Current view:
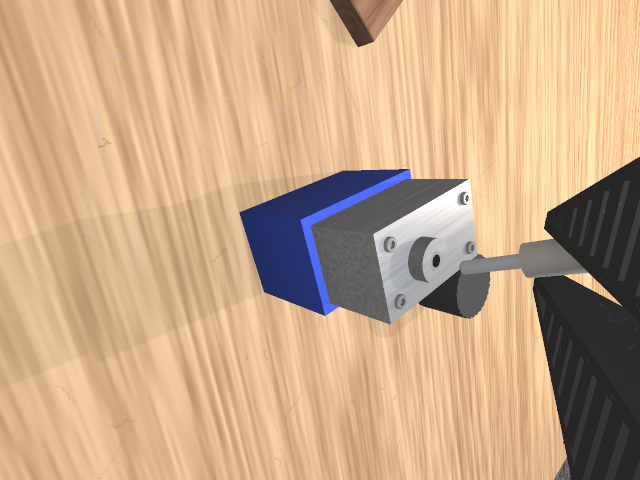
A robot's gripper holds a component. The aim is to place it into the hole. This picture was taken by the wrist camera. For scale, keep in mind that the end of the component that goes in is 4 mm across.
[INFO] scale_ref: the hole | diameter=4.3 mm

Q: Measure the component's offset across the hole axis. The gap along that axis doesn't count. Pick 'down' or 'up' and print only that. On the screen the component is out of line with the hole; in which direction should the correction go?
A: up
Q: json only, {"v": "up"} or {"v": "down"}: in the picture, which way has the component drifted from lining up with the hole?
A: {"v": "down"}
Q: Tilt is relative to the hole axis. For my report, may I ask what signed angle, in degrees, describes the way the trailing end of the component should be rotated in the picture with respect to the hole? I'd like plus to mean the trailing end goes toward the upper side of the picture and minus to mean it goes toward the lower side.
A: -16°
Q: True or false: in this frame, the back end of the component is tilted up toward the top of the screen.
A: True
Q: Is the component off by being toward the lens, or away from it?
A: Toward the lens, 2 mm.
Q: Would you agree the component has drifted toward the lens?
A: Yes
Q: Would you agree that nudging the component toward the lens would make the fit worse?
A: Yes
